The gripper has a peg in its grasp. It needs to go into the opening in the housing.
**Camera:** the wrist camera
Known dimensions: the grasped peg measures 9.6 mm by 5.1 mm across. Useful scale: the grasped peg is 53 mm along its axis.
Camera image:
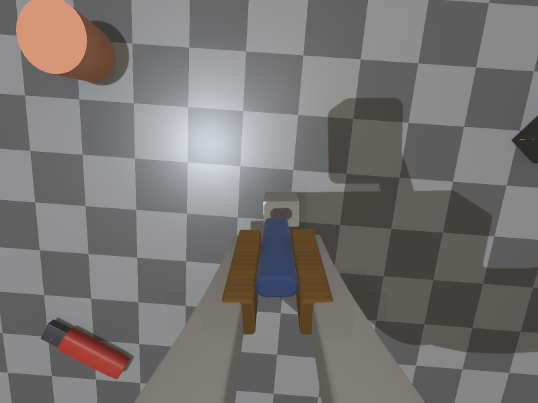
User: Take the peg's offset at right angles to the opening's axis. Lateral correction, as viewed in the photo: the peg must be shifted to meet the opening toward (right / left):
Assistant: Right
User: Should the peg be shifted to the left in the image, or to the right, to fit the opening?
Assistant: It should be shifted to the right.
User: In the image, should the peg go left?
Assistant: No
